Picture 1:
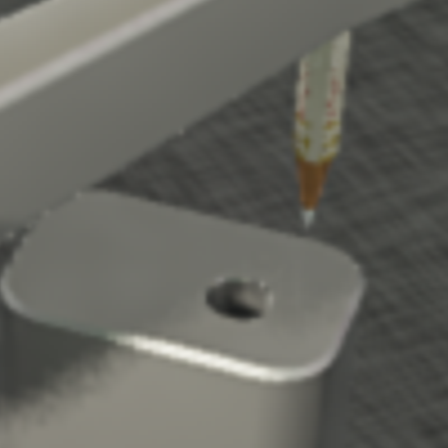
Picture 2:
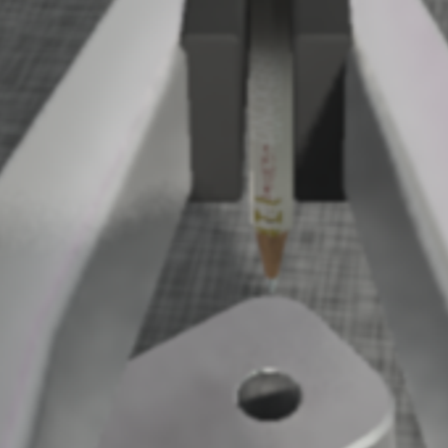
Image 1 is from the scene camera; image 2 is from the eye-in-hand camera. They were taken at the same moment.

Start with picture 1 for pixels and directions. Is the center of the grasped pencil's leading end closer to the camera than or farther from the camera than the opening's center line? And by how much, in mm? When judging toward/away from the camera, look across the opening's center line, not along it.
7.9 mm farther
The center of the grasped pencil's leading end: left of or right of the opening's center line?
right
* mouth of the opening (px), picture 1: (239, 298)
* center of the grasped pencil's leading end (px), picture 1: (306, 225)
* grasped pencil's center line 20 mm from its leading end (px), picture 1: (317, 122)
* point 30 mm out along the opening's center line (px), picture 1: (253, 143)
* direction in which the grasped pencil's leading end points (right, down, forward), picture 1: [-0.05, 0.87, 0.50]
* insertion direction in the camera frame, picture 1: [-0.05, 0.87, 0.50]
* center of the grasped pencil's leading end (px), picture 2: (271, 291)
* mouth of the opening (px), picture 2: (269, 394)
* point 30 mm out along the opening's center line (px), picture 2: (267, 246)
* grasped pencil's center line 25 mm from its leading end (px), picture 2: (271, 169)
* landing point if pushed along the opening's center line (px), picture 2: (272, 337)
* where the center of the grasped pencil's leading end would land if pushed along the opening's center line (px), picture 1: (301, 274)
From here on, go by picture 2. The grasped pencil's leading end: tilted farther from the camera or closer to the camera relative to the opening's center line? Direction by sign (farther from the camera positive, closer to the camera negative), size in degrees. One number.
0
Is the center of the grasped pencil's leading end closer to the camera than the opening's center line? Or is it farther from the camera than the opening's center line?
farther
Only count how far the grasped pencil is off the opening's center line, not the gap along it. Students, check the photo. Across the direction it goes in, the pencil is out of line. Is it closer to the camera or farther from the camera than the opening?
Farther
